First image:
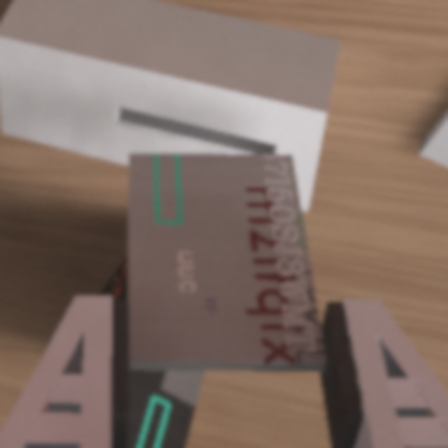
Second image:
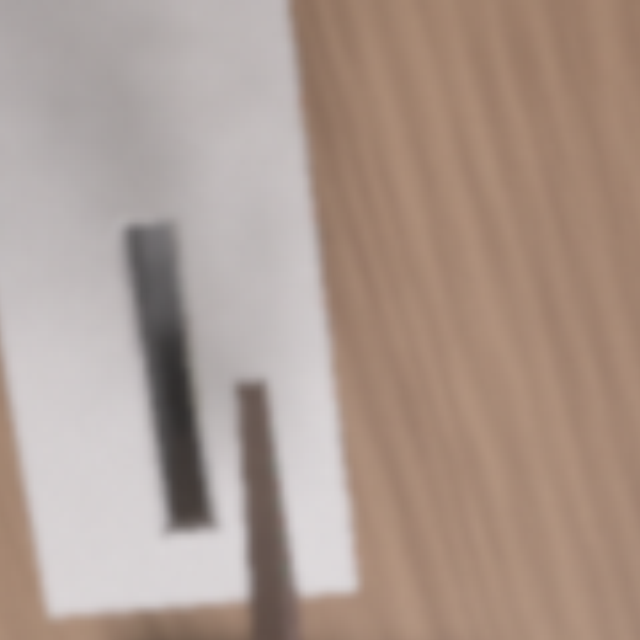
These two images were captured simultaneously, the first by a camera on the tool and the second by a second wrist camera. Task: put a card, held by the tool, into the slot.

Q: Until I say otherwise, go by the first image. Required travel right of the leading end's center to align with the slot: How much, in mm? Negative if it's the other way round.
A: -3.5
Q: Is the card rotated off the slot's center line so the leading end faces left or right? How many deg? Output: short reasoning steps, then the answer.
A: Leading end at (210, 157)
30 mm back along its center line: (226, 351)
If it were straight, that would be at (154, 341)
The difference has a component of 71.2 px right
At about 8.23 px/mm, that's 71.2 / 8.23 = 8.7 mm
Its back end leans asin(8.7 / 30) = 17° that way, so its leading end points left
Final answer: 17 degrees left
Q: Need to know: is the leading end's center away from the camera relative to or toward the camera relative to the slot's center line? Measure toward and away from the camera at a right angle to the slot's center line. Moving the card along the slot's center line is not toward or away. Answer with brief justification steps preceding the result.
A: The first image: leading end at (210, 157), slot at (193, 134)
The second image: leading end at (268, 494), slot at (168, 380)
Let g be the gap along the axis, d the offset away from the first image's camera, and s the offset to the right in the first image
s ≈ 3.5 mm
In the first image it looks 2.3 mm out along the axis: 0.77 g + 0.63 d - 0.01 s = 2.3
In the second image it looks 7.3 mm across the axis (right is positive): -1.0 d + 0.02 s = 7.3
Solving: g = 8.9 mm, d = -7.2 mm
Final answer: toward
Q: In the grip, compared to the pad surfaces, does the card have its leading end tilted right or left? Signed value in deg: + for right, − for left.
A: 0
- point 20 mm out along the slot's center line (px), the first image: (159, 238)
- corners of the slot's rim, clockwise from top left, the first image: (117, 108), (273, 146), (270, 160), (117, 122)
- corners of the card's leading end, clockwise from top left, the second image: (235, 380), (266, 377), (299, 598), (270, 601)
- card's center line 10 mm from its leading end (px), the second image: (277, 615)
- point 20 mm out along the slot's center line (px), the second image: (162, 543)
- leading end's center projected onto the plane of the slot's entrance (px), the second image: (265, 424)
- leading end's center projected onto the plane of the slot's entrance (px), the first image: (223, 113)
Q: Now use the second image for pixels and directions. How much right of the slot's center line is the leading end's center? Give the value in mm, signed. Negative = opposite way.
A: 7.1
